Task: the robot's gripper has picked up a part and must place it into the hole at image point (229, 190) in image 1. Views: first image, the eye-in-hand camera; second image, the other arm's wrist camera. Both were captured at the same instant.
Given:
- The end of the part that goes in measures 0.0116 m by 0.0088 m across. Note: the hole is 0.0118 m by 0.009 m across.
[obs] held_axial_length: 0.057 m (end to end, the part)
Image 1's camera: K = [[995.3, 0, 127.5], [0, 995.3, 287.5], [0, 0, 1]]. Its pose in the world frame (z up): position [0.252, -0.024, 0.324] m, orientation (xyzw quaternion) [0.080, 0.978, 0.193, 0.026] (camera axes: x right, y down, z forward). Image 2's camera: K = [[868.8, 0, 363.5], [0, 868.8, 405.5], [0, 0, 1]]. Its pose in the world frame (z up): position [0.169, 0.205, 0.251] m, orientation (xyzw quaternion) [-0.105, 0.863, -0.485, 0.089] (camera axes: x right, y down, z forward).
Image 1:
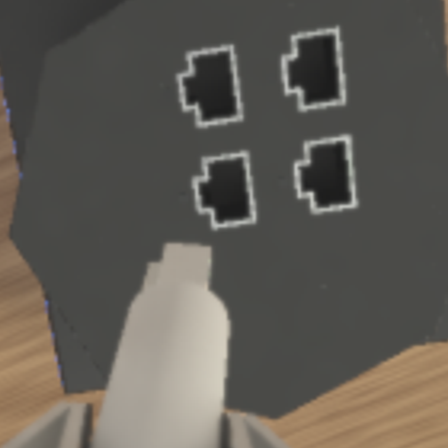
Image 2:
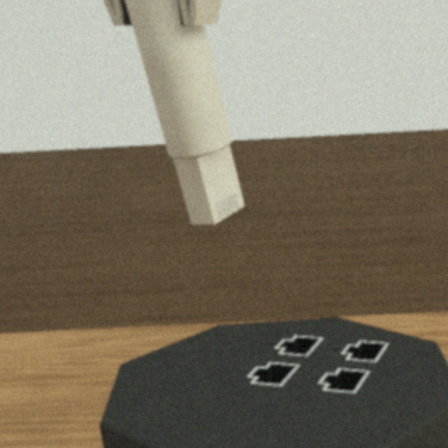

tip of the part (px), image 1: x=186, y=280
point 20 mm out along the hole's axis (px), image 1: x=237, y=215
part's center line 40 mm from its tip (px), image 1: x=159, y=429
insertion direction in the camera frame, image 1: [0.03, -0.30, 0.95]
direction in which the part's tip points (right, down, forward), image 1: [0.13, -0.42, 0.90]
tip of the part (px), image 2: x=218, y=215
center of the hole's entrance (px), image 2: x=275, y=373
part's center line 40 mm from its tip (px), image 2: x=169, y=27
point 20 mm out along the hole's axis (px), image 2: x=269, y=296
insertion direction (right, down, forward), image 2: [0.03, 0.90, 0.44]
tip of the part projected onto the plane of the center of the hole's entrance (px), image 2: x=234, y=376
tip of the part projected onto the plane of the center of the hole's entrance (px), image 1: x=181, y=217

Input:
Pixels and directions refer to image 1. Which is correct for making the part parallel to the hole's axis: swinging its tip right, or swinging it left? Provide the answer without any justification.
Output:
left

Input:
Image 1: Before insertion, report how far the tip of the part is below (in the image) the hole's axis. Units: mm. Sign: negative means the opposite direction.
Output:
5.1

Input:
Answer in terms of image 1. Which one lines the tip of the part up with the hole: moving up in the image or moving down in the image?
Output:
up

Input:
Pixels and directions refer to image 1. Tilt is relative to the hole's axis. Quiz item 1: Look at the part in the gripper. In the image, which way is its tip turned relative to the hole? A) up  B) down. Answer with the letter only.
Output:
A

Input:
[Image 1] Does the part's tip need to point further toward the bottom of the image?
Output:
Yes

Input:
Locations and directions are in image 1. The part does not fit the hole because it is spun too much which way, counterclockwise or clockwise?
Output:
clockwise
